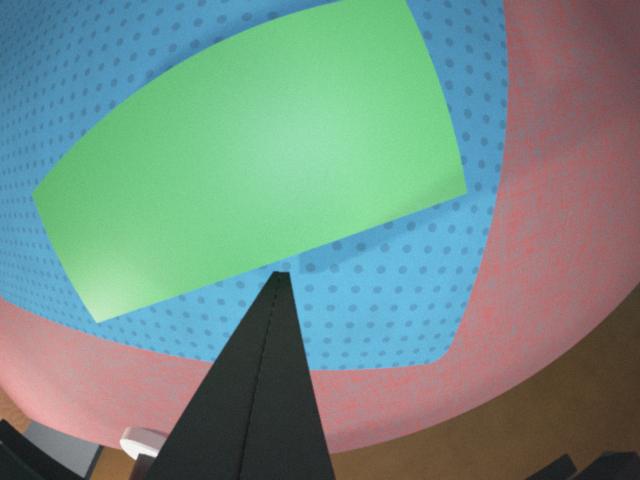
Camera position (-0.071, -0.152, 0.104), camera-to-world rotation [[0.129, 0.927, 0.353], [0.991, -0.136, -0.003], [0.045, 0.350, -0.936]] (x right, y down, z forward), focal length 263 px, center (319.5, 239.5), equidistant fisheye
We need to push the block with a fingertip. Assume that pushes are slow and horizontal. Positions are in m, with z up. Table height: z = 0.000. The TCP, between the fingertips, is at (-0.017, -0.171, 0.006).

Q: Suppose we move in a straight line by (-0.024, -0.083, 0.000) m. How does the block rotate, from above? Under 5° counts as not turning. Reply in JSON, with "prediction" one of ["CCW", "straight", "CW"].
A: {"prediction": "CW"}
